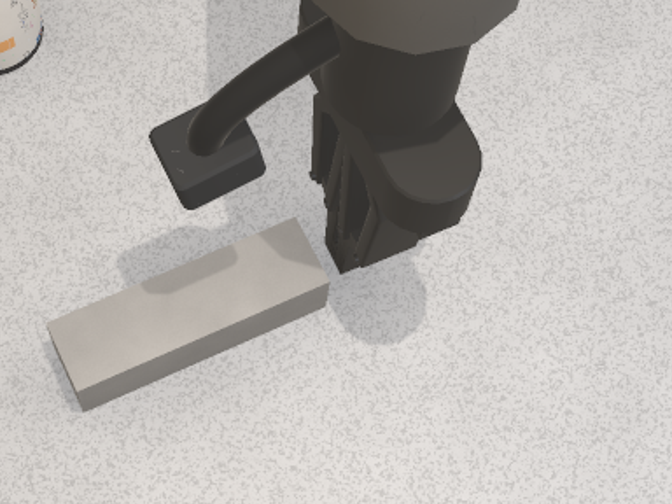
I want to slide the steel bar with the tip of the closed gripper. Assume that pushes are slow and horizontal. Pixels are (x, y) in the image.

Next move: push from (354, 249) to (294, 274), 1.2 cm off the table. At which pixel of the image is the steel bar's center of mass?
(189, 314)

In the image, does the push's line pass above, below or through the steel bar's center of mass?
Through it

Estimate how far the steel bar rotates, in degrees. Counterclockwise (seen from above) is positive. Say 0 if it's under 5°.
0
